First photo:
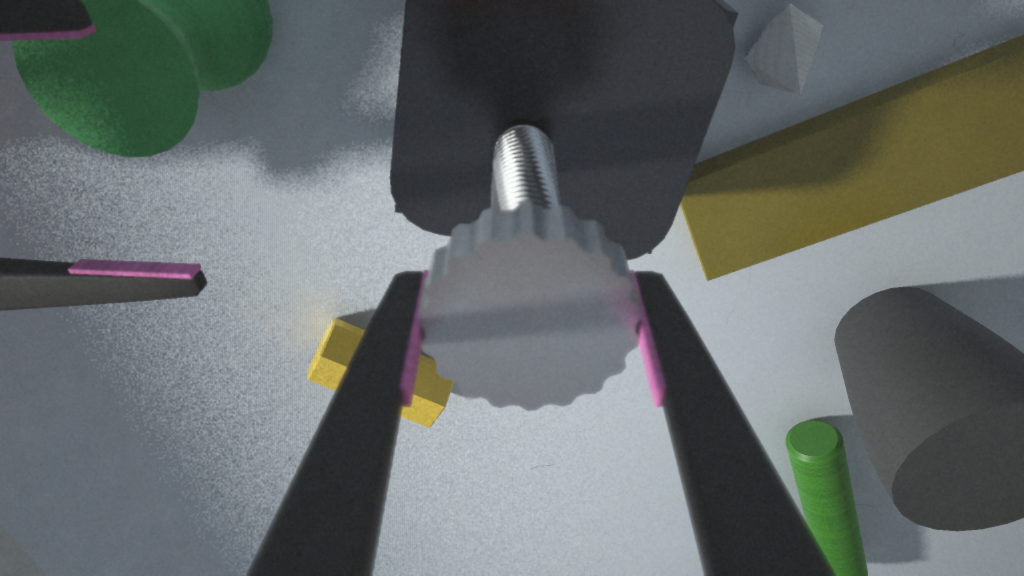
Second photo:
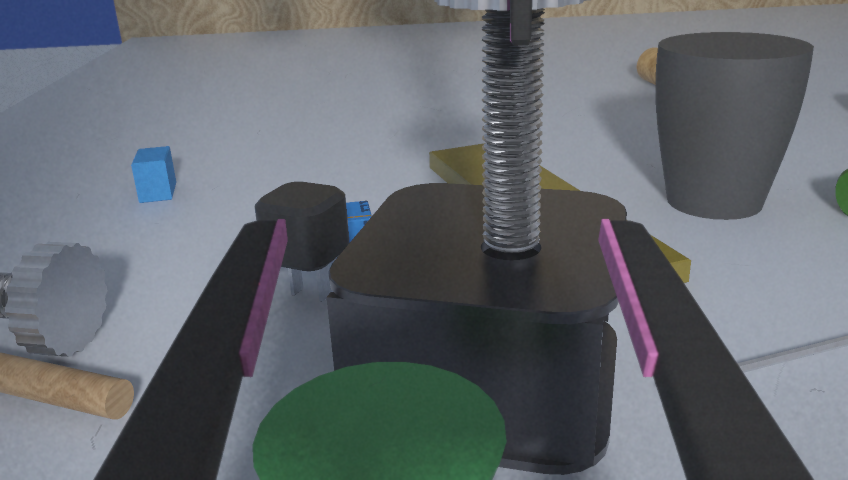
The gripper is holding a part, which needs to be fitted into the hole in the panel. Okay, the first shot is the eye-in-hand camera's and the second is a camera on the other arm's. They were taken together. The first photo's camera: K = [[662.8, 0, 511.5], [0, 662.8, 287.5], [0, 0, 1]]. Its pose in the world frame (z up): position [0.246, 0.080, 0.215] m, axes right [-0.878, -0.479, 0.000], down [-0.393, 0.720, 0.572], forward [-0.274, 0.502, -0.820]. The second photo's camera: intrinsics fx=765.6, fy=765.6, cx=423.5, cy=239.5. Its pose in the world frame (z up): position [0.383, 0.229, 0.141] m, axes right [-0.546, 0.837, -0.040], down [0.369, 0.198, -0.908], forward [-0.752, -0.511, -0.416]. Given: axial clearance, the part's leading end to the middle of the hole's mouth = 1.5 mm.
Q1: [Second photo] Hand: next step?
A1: It's lined up and straight, so push it straight in.
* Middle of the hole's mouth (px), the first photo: [522, 149]
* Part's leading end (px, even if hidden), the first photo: [523, 151]
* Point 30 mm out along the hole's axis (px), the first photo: [523, 201]
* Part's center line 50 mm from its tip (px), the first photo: [527, 251]
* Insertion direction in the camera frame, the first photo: [0.00, -0.57, 0.82]
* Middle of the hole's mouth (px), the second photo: [510, 246]
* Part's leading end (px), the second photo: [511, 241]
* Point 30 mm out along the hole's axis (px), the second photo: [511, 143]
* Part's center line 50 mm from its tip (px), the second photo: [512, 61]
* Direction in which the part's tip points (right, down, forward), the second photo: [0.04, 0.91, 0.42]
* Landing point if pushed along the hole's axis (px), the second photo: [511, 246]
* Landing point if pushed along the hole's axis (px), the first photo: [523, 149]

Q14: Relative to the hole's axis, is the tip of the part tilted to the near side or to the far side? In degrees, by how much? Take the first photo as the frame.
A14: 0°
